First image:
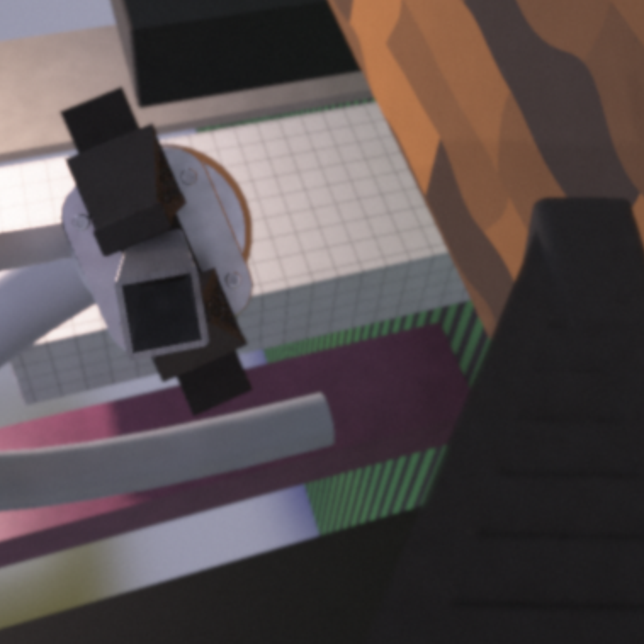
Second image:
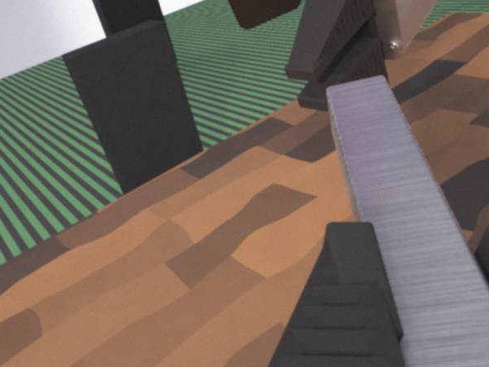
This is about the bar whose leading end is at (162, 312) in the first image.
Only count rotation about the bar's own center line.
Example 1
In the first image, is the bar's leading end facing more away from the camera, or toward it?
toward
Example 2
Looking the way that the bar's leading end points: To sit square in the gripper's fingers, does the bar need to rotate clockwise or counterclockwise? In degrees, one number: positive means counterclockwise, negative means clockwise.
-14
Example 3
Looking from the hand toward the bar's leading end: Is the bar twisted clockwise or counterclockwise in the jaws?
counterclockwise
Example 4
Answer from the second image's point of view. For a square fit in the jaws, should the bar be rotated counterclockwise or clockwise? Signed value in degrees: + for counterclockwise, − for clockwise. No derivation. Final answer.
-14
